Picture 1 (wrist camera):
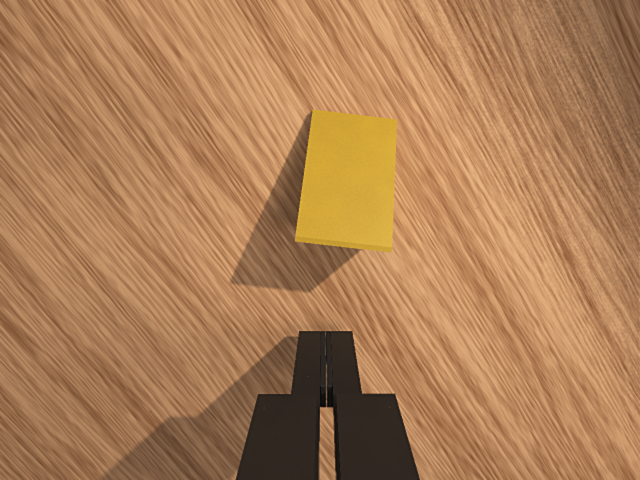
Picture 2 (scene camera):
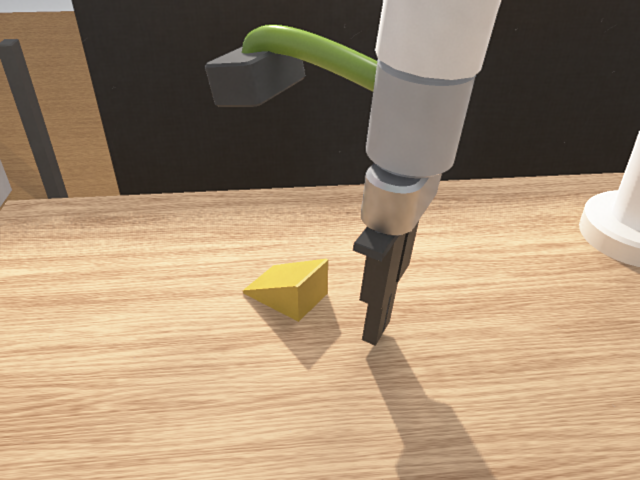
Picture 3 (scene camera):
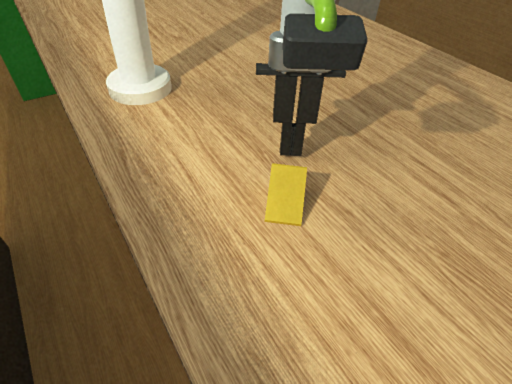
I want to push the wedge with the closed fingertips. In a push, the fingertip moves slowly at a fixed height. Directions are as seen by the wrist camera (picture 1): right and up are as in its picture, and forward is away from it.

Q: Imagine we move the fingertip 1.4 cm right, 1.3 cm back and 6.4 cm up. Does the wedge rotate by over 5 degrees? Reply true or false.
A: true

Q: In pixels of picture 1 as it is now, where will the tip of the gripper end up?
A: (358, 203)
